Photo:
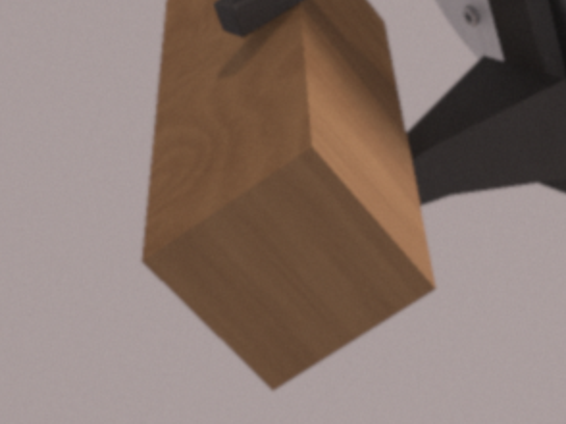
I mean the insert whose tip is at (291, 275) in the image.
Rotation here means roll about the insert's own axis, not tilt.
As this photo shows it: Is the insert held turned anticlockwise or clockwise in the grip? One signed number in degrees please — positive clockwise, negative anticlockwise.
-19
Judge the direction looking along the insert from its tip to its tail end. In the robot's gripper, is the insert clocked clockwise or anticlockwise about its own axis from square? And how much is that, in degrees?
19° anticlockwise
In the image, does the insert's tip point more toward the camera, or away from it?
Toward
